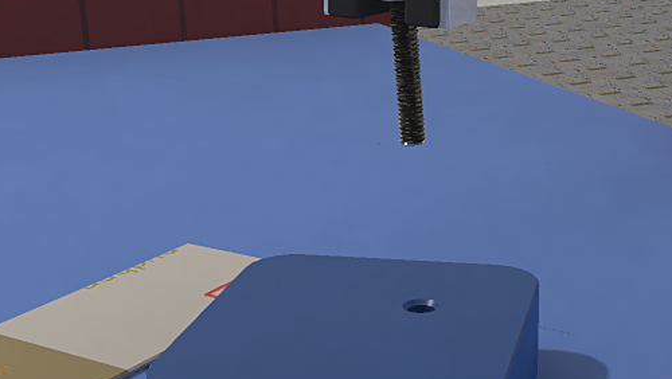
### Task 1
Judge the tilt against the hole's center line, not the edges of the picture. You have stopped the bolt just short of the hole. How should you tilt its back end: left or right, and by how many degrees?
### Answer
Right, 2.9°

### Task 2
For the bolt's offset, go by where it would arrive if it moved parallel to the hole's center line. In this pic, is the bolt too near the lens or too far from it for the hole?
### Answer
Too near

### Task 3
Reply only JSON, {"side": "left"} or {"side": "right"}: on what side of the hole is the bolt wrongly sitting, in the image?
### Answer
{"side": "left"}
